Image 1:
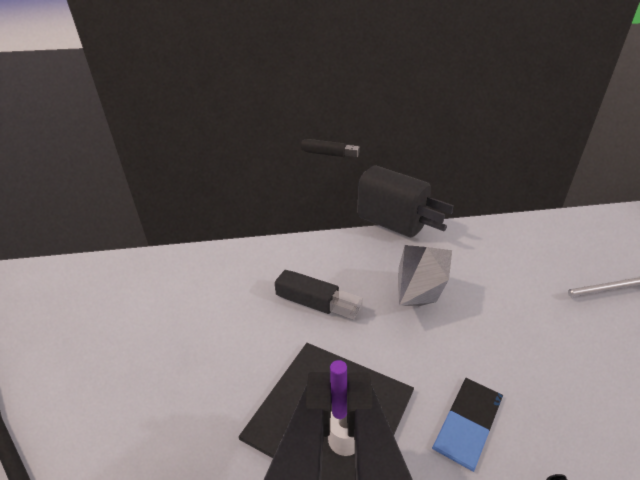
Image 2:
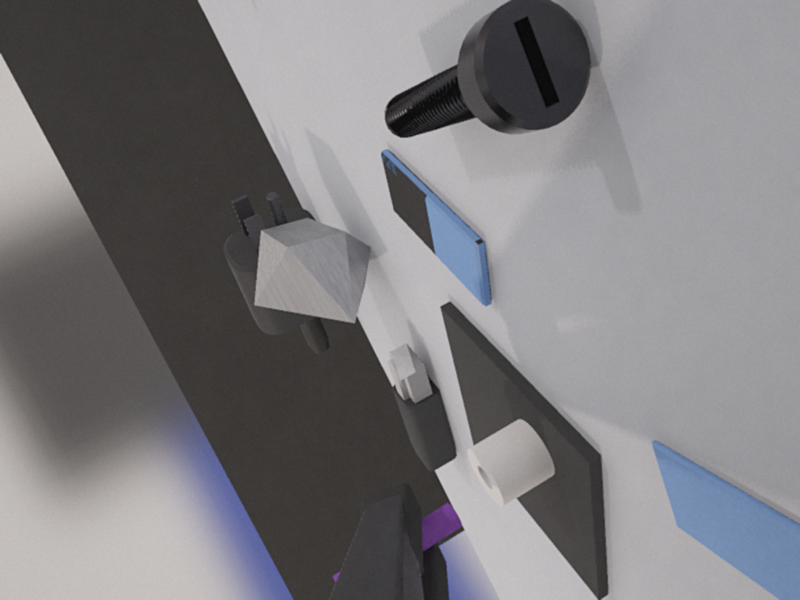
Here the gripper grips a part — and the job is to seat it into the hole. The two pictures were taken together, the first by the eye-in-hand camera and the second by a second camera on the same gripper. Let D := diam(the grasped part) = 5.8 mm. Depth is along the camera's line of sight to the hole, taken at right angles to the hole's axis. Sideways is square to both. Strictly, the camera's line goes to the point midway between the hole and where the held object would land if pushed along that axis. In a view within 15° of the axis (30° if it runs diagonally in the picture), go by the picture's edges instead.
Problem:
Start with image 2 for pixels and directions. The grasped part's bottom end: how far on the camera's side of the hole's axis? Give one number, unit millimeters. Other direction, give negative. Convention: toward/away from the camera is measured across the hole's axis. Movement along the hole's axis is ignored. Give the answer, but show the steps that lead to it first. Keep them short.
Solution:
Image 2: tip at (455, 514), hole at (485, 477)
Image 1: tip at (339, 412), hole at (345, 421)
Let g be the gap along the axis, d the offset away from image 2's camera, and s the offset downward in image 2
s ≈ 3.4 mm
In image 2 it looks 9.8 mm out along the axis: 0.98 g + 0.21 d = 9.8
In image 1 it looks 3.0 mm out along the axis: 0.51 g + 0.72 d - 0.47 s = 3.0
Solving: g = 10.2 mm, d = -0.8 mm
Answer: 0.8

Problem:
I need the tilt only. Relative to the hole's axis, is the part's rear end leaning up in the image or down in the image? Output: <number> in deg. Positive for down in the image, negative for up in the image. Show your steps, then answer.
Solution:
Tip at (455, 514)
10 mm back along its center line: (417, 538)
If it were straight, that would be at (416, 537)
The difference has a component of 1.2 px down in the image
At about 4.79 px/mm, that's 1.2 / 4.79 = 0.3 mm
Its rear end leans asin(0.3 / 10) = 2° that way, so its tip points up in the image
Answer: 2

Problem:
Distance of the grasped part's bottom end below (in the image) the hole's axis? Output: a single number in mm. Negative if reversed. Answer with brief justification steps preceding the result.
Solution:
Tip at (455, 514), hole at (485, 477)
Gap along the axis ≈ 10.1 mm
Pushed straight in, it lands at (493, 490)
Its miss has a component of 15.8 px down in the image
Scale that way ≈ 4.63 px/mm
Offset = 15.8 / 4.63 = 3.4 mm
Answer: 3.4
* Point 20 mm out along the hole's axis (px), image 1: (346, 392)
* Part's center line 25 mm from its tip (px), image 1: (338, 374)
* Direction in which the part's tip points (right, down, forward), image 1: [0.03, 0.77, 0.64]
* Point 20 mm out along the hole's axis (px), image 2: (408, 523)
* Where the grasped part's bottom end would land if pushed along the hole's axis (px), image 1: (339, 426)

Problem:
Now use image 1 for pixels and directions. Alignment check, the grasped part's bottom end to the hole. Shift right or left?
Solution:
Right

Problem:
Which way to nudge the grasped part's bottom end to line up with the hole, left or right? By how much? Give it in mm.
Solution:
Right, 2.5 mm
